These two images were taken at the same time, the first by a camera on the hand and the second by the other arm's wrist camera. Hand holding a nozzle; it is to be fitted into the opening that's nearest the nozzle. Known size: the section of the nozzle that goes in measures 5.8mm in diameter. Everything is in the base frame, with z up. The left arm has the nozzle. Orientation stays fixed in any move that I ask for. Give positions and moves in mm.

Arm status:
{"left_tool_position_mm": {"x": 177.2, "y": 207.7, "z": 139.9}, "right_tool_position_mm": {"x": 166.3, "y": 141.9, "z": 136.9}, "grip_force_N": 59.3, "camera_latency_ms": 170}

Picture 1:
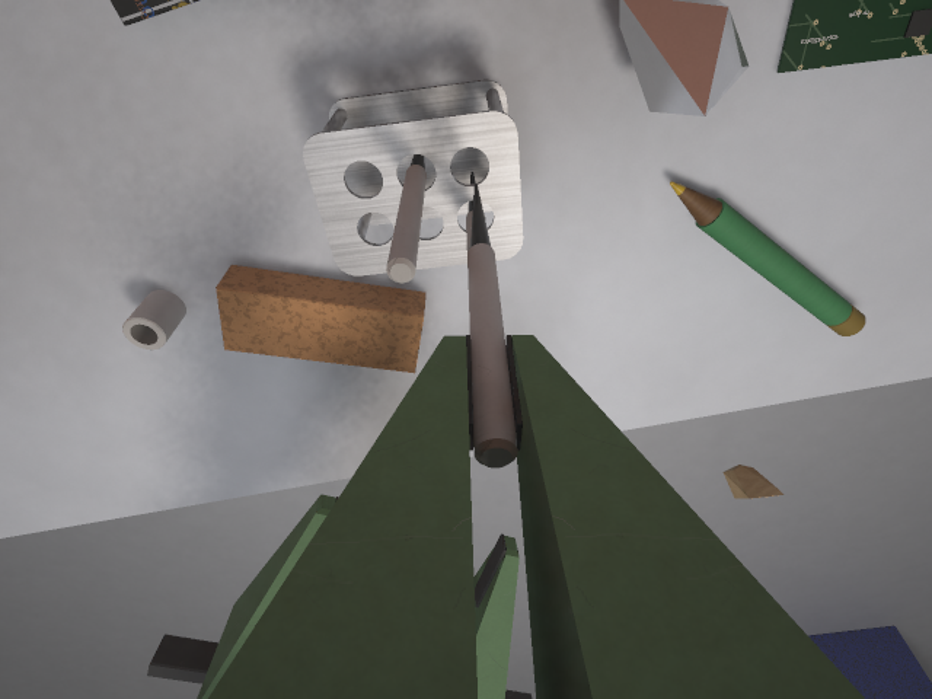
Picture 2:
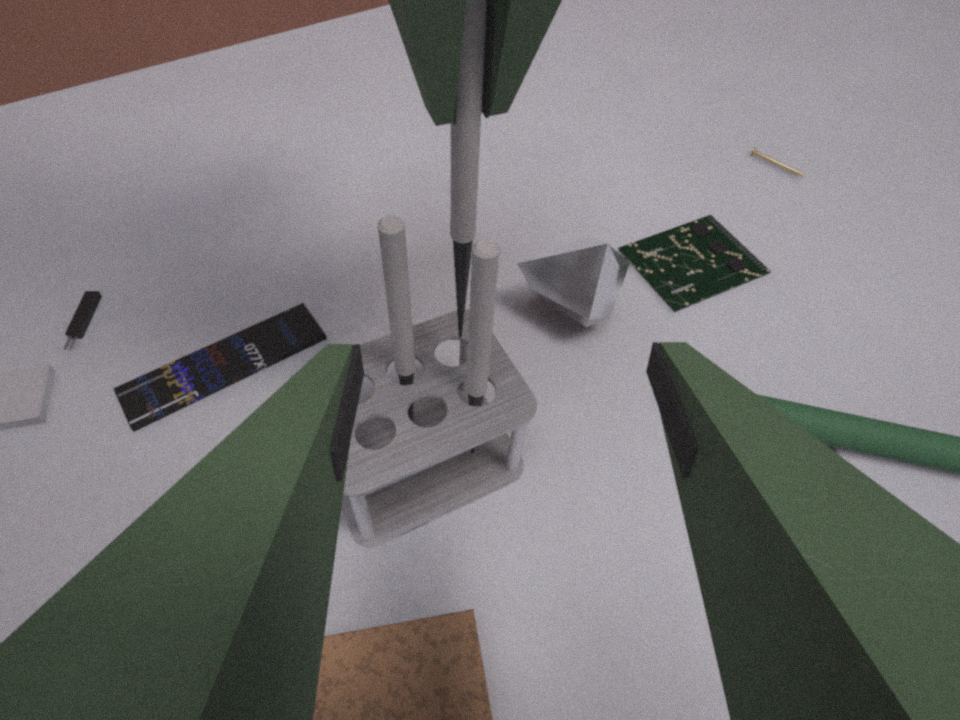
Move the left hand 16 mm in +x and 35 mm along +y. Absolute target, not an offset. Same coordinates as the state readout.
{"x": 193.2, "y": 242.7, "z": 139.9}
